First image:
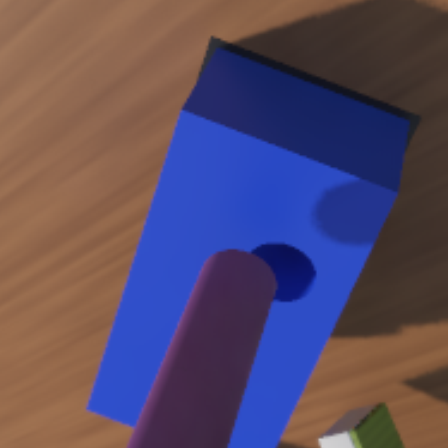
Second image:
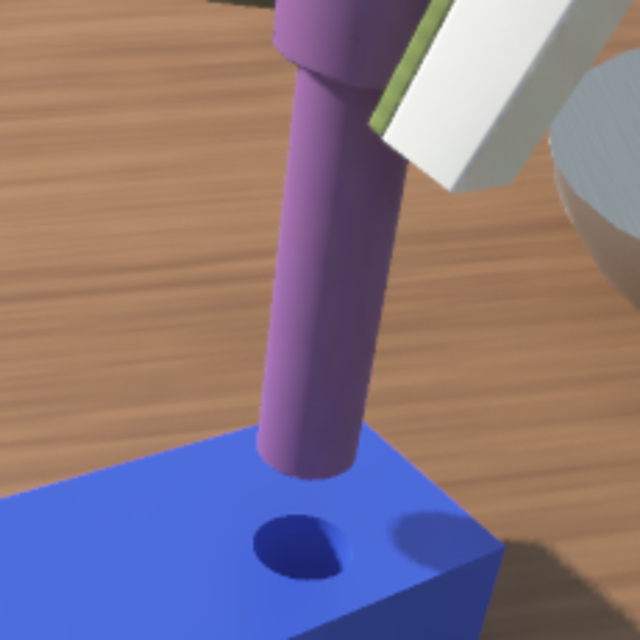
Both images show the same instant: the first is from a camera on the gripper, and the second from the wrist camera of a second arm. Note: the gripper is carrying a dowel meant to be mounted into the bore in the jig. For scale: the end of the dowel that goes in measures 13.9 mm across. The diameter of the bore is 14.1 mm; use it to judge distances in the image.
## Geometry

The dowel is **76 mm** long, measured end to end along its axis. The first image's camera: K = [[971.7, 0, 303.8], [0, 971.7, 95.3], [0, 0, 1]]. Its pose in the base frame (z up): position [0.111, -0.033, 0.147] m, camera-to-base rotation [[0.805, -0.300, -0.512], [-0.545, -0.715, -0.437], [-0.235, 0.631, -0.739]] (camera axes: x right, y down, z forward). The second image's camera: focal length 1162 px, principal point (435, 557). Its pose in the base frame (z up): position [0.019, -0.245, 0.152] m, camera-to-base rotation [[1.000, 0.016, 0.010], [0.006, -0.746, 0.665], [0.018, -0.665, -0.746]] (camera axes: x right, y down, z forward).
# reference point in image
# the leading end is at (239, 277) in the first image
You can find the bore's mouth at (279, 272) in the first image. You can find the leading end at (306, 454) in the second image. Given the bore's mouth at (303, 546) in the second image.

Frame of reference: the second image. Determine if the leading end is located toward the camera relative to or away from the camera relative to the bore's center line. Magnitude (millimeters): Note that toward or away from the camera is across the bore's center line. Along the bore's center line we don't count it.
away, 8.0 mm
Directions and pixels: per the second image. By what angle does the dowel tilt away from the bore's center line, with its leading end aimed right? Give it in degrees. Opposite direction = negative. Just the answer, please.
0
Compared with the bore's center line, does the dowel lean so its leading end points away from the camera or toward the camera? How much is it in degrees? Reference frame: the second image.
0 deg
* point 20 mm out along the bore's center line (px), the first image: (257, 344)
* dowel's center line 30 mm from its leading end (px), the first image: (195, 400)
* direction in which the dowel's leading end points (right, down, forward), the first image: [0.17, -0.47, 0.87]
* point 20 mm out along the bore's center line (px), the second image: (321, 429)
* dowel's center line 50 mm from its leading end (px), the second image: (357, 93)
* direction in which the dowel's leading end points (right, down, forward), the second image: [-0.19, 0.75, 0.63]
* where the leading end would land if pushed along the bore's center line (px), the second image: (298, 510)
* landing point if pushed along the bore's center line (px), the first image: (251, 244)
